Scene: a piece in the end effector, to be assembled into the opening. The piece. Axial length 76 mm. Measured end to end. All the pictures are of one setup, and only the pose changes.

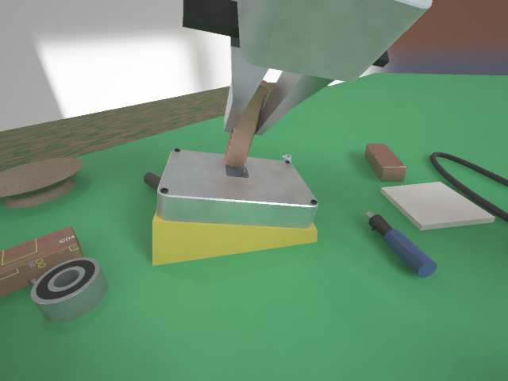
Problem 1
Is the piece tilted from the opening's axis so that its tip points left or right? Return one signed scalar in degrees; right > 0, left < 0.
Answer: -7

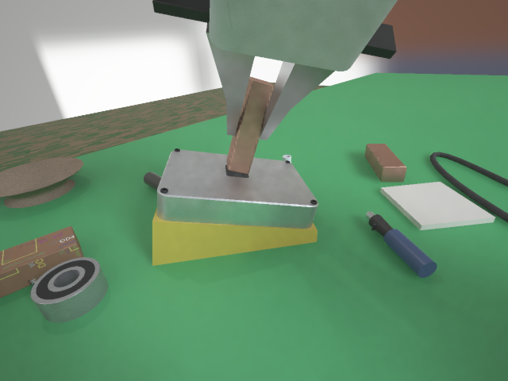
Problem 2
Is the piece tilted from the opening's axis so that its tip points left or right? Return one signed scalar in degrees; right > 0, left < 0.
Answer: -6

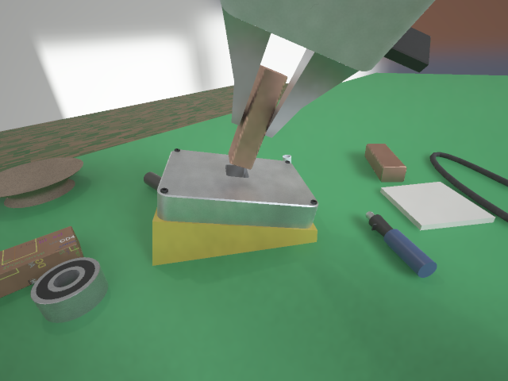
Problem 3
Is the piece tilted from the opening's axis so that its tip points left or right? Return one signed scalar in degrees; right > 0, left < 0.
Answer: -11

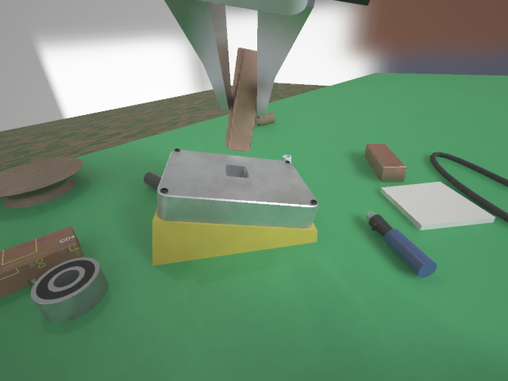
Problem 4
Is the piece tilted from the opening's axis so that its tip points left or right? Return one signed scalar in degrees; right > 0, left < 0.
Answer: -1

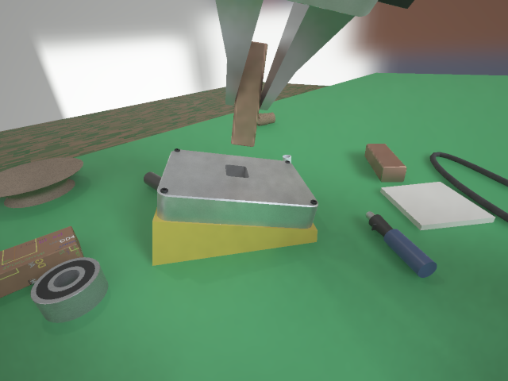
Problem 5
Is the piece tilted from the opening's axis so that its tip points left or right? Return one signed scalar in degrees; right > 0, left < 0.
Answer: 2

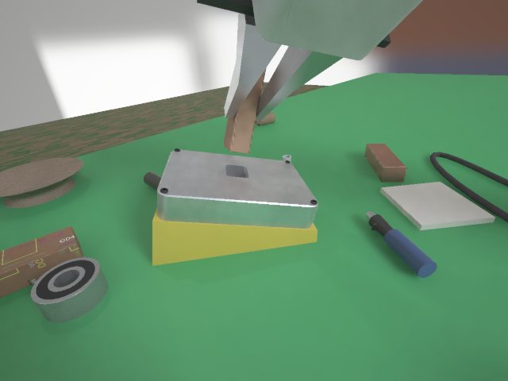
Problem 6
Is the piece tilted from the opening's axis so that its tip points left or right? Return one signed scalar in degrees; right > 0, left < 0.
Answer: -2

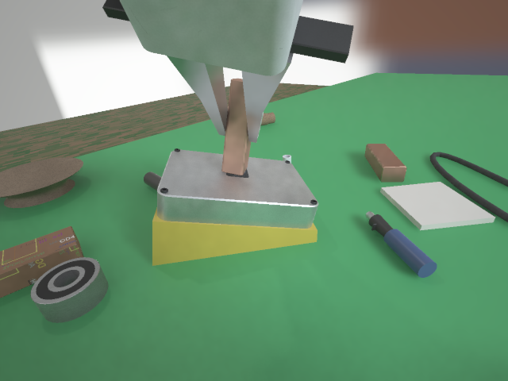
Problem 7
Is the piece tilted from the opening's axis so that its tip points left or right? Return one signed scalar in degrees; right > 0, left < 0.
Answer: 1

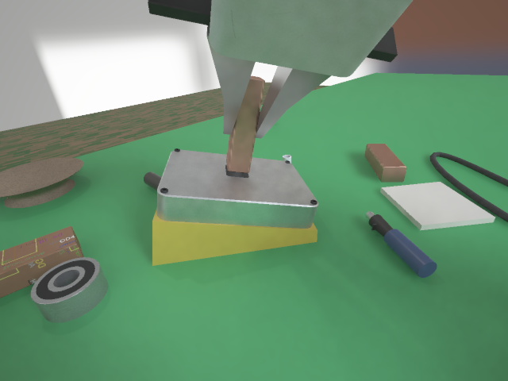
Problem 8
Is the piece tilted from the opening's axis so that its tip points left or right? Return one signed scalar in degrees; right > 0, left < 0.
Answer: 0
